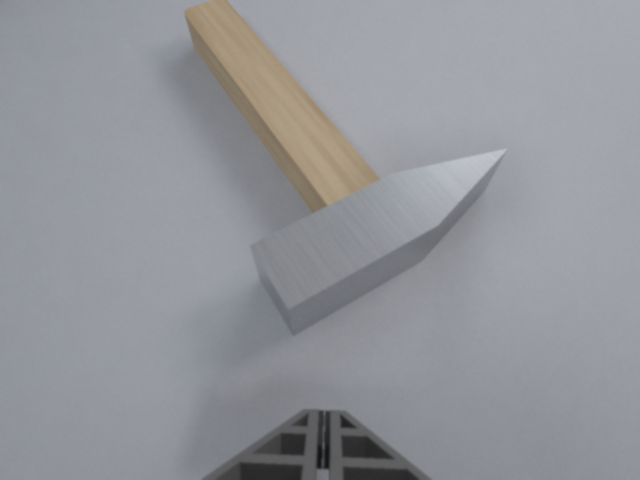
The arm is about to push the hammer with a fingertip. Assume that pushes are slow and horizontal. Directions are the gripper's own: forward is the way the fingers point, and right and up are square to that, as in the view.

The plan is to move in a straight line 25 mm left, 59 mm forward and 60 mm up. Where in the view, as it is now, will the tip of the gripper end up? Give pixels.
[269, 193]

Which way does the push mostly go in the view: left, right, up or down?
up

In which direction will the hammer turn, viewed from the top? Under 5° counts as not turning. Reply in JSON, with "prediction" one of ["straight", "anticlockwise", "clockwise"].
{"prediction": "clockwise"}

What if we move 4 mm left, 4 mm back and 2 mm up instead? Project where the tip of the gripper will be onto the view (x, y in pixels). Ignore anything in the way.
[309, 426]

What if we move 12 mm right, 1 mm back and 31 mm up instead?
[370, 330]
